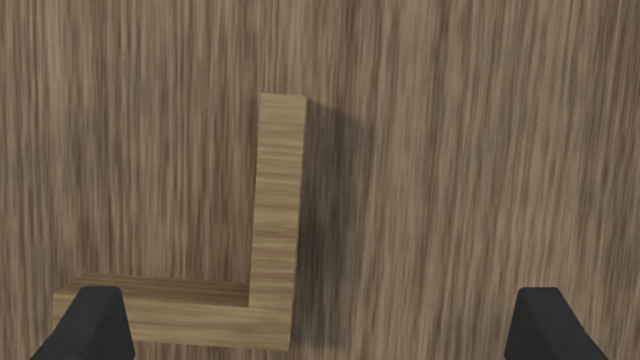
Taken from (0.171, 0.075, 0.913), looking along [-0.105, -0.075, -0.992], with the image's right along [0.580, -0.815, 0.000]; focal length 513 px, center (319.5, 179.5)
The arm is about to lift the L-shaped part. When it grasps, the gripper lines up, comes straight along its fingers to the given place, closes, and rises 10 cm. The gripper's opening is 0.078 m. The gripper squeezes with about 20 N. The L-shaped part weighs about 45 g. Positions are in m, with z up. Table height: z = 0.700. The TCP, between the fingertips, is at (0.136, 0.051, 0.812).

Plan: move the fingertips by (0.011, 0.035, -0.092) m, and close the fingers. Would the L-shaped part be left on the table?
No
